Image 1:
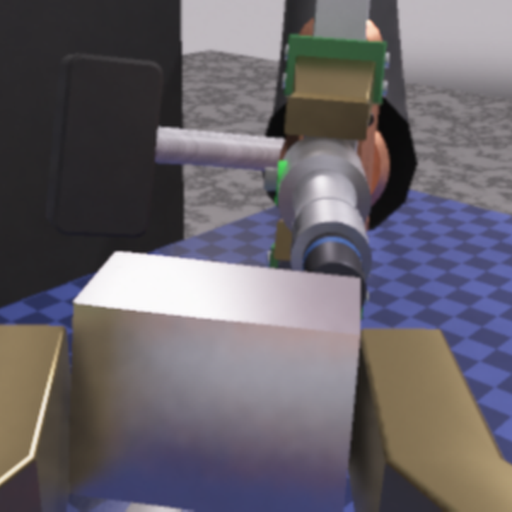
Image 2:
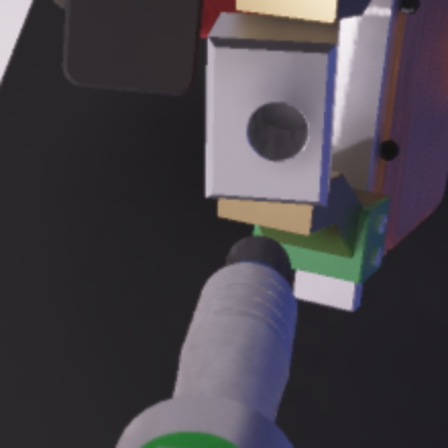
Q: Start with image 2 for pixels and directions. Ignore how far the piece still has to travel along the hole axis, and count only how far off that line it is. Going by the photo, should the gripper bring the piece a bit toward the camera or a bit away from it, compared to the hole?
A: A bit toward the camera, 11.7 mm.
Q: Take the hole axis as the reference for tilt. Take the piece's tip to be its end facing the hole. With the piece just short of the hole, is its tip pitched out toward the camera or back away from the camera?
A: Back away from the camera
